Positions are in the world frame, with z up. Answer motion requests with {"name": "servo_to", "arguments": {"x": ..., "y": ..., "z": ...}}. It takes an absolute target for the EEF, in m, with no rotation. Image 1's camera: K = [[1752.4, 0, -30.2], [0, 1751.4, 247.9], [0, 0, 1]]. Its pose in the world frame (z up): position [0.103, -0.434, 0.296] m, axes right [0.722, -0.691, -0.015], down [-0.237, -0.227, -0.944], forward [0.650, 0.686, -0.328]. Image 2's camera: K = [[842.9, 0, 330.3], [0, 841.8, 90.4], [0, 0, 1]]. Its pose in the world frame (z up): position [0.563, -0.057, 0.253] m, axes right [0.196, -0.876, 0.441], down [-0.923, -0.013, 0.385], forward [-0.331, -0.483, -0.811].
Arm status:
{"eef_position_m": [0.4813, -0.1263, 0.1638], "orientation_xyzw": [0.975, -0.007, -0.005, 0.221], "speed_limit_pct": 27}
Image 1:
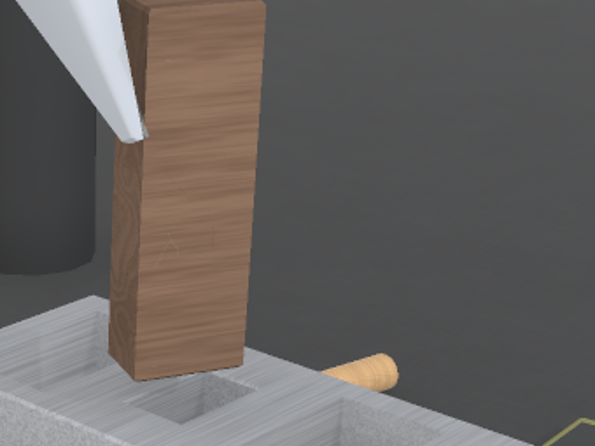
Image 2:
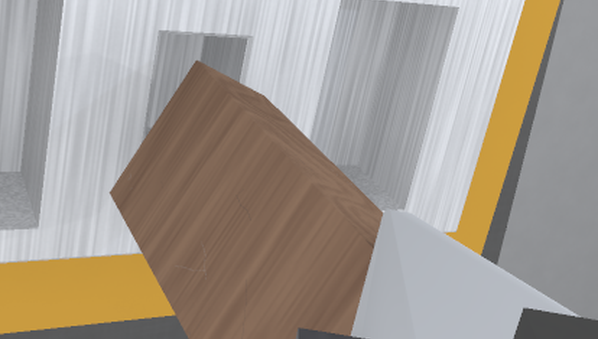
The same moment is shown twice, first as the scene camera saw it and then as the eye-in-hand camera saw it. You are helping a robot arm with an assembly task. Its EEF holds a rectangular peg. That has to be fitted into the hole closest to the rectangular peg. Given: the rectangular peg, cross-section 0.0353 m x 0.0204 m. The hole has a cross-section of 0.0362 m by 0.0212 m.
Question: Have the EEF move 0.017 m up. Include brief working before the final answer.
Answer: Now at [0.4813, -0.1263, 0.1638]
Move by [0.0000, 0.0000, 0.0170]
x: 0.4813 + 0.0000 = 0.4813
y: -0.1263 + 0.0000 = -0.1263
z: 0.1638 + 0.0170 = 0.1808
=> {"name": "servo_to", "arguments": {"x": 0.4813, "y": -0.1263, "z": 0.1808}}

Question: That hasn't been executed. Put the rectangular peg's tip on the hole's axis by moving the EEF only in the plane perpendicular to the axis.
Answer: {"name": "servo_to", "arguments": {"x": 0.4848, "y": -0.1309, "z": 0.1638}}
